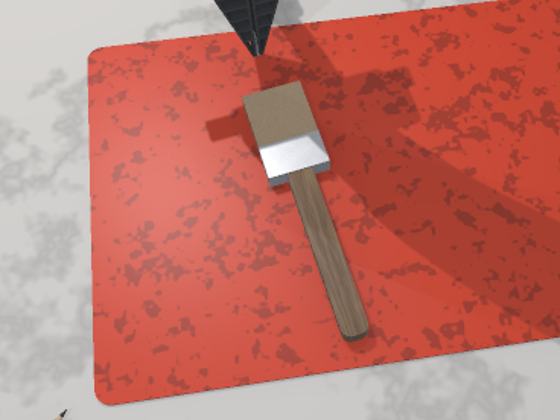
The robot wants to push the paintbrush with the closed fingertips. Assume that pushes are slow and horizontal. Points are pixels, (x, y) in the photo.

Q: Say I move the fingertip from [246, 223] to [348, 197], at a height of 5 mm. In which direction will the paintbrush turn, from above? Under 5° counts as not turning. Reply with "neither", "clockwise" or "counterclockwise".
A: counterclockwise
